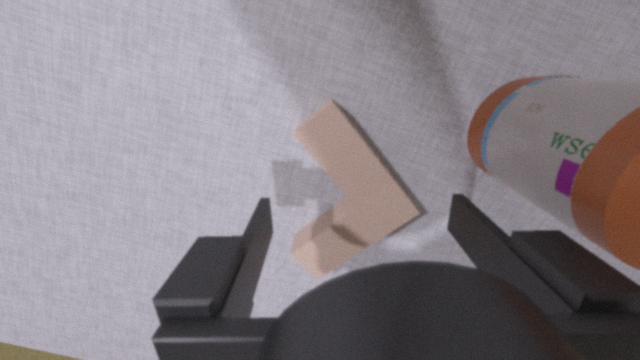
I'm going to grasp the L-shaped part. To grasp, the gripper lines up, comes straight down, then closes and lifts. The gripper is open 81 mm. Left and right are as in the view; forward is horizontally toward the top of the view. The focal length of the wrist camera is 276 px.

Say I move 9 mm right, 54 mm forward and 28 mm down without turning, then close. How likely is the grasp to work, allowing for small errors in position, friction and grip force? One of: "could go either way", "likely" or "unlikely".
unlikely
